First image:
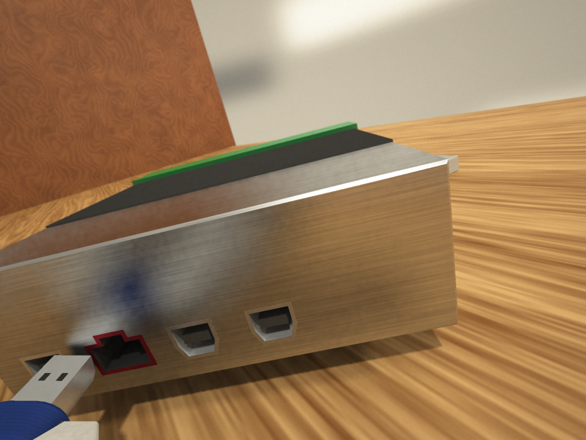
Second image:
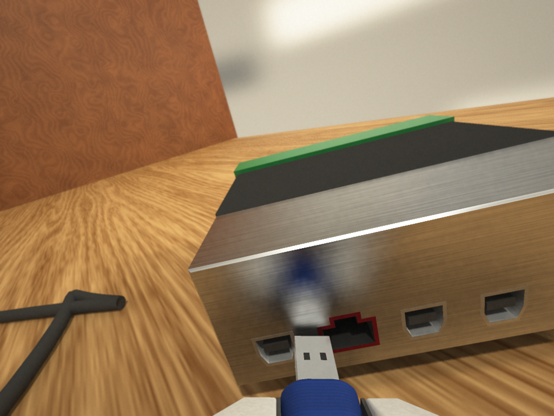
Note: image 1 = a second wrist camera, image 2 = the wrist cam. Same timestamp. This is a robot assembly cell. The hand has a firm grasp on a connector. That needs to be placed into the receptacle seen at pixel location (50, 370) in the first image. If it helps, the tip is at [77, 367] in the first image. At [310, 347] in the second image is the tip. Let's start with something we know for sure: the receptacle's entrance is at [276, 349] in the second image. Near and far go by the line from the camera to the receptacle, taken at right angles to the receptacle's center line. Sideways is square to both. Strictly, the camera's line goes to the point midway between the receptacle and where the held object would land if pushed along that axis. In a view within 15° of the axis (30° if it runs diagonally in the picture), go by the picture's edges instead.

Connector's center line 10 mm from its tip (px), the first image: [41, 410]
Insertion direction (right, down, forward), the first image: [0.00, -0.35, 0.94]
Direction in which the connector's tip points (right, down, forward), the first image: [0.00, -0.35, 0.94]
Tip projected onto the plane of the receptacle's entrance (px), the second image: [310, 341]
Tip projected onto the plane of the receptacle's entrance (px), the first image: [82, 361]

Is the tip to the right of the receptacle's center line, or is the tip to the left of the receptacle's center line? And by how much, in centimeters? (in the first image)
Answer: Right, 0.41 cm

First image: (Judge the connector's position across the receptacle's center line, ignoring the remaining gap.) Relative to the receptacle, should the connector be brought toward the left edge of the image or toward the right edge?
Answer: It should be brought toward the left edge.

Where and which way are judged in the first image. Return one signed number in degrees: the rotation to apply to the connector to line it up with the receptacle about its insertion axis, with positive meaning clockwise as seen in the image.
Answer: -15

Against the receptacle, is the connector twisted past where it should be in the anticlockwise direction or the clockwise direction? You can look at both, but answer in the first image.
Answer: clockwise

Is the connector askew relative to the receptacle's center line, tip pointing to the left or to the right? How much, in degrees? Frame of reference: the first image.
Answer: 0°

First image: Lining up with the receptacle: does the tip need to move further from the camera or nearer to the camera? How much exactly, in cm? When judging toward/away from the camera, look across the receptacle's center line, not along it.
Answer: Further, 0.76 cm

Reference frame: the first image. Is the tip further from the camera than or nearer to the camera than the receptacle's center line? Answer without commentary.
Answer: Nearer

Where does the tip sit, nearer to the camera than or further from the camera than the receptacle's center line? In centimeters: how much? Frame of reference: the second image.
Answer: Nearer, 0.21 cm

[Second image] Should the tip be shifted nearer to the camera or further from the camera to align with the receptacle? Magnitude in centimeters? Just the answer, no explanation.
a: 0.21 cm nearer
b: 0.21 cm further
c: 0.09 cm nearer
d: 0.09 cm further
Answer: b
